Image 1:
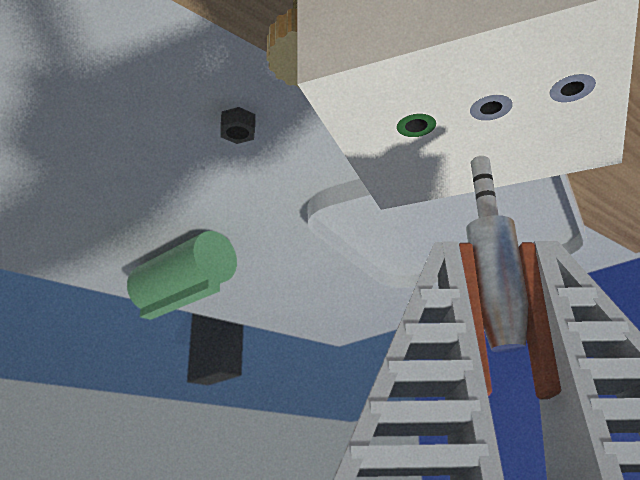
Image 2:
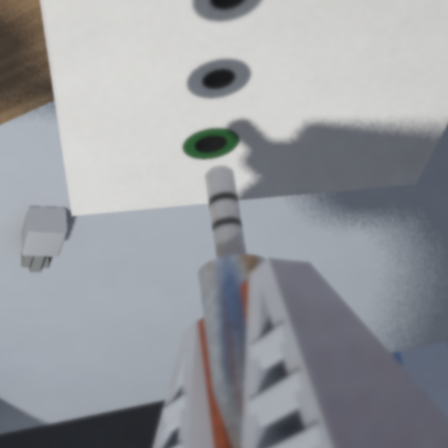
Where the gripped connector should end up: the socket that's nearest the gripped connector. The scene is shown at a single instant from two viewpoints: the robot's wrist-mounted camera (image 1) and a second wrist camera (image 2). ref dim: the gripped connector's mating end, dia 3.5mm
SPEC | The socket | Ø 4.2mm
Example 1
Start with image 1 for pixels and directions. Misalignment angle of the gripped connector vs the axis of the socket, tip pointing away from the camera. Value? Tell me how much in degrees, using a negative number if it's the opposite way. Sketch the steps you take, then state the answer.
If it were straight, the gripped connector would be seen about 59° from end-on
It's seen about 59° from end-on
Its rear end leans 59 - 59 = 0°
Final answer: 0
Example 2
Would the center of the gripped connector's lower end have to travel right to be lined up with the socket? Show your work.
Tip at [479, 159], socket at [491, 107]
Gap along the axis ≈ 11.5 mm
Pushed straight in, it lands at [472, 108]
Its miss has a component of 18.9 px left
Scale that way ≈ 5.37 px/mm
Offset = 18.9 / 5.37 = 3.5 mm
Final answer: yes
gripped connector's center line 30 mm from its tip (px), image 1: [503, 312]
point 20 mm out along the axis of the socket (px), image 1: [506, 197]
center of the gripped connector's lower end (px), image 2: [218, 170]
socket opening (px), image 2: [218, 78]
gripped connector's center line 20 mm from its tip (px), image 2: [240, 316]
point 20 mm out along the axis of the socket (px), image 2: [240, 214]
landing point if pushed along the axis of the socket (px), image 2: [207, 96]
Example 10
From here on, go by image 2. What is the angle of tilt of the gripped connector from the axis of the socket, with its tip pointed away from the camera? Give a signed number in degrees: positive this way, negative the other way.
0
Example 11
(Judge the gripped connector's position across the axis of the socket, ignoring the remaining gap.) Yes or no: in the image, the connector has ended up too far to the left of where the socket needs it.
Yes
